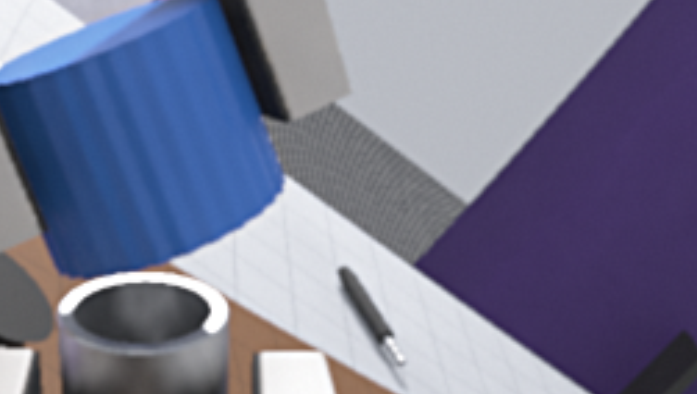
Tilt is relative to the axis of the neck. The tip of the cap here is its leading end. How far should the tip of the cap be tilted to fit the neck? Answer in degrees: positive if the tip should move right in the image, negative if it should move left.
-20°
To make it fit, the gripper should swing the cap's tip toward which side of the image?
Left
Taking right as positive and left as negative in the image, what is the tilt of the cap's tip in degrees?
20°
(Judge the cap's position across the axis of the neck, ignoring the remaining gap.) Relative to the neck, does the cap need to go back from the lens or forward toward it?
Forward toward the lens, 1 mm.
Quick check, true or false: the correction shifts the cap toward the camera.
True
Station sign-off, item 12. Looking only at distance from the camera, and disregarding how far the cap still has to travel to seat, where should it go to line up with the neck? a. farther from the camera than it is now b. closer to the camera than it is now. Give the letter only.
b
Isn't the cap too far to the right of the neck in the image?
Yes
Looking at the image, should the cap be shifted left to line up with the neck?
Yes
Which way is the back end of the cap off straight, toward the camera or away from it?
Away from the camera, by 7°.
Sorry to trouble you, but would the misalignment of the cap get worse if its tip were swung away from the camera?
No
